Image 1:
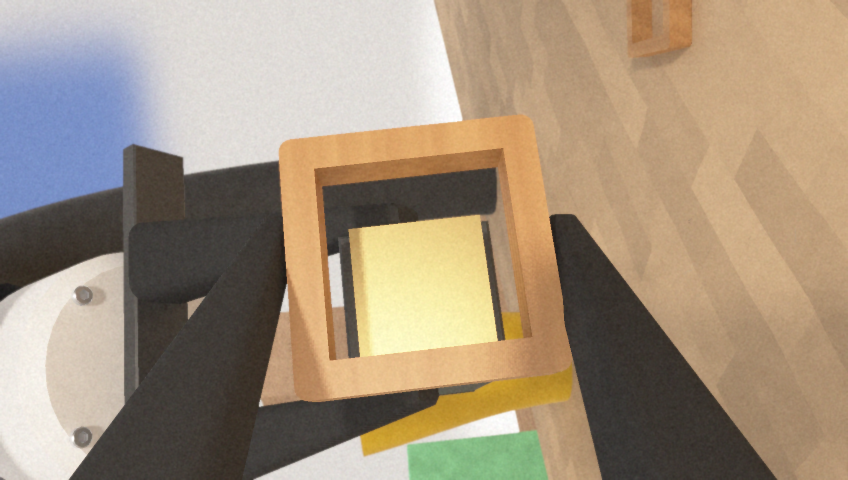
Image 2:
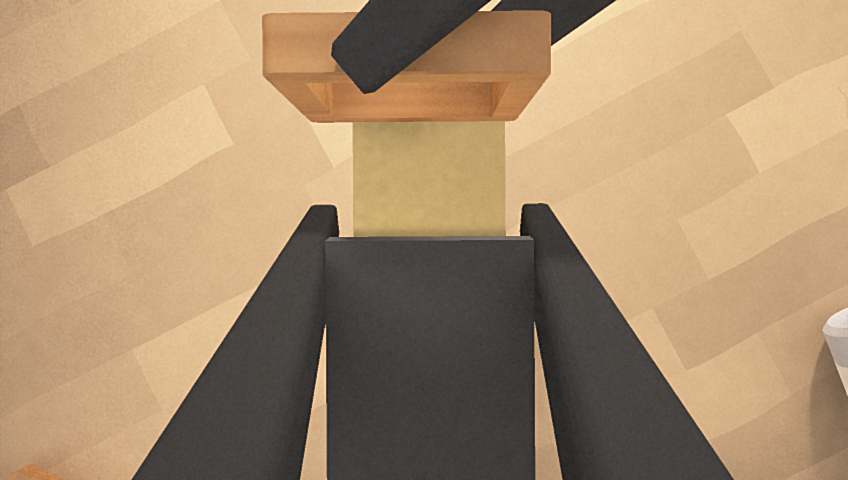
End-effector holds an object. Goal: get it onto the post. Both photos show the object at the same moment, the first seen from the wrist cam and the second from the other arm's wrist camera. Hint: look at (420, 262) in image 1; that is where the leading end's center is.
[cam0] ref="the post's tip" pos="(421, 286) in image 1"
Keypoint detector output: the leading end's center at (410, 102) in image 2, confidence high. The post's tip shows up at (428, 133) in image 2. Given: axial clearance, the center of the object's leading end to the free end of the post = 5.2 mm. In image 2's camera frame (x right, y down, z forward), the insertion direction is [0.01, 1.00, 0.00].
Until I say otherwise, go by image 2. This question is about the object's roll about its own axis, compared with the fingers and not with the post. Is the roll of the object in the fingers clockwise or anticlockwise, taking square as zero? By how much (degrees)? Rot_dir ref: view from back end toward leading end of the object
6.2° anticlockwise
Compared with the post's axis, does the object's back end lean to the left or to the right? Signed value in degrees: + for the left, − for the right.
0.0
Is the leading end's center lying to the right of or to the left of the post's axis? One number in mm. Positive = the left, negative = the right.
3
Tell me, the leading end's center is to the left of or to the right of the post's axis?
Left
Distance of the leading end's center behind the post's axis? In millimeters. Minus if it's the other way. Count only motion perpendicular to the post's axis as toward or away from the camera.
0
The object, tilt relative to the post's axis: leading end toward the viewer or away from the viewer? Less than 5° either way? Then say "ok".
ok
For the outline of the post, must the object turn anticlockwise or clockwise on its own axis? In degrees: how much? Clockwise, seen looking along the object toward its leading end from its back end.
0.0°
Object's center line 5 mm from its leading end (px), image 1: (419, 255)
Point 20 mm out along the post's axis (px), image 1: (421, 260)
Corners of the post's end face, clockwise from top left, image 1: (348, 229), (479, 214), (498, 346), (360, 362)
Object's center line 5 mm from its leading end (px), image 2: (410, 72)
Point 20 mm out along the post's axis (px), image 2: (428, 14)
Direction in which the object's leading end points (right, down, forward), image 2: [0.01, 1.00, 0.01]
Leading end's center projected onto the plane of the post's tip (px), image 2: (410, 133)
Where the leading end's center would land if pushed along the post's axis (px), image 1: (420, 269)
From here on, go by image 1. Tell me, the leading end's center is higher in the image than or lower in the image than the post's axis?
Higher
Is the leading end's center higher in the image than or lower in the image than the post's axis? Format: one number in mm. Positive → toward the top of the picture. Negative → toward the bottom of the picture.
3
